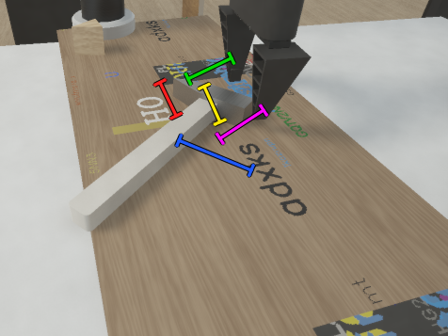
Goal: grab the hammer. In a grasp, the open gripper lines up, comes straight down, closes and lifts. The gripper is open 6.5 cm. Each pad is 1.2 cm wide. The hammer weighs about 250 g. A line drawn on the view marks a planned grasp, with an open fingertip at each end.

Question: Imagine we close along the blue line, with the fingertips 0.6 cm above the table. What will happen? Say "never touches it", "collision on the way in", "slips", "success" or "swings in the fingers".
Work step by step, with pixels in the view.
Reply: Open fingertips: [179, 140] and [251, 170]
Way in: a finger hits the hammer at [182, 128].
Answer: collision on the way in
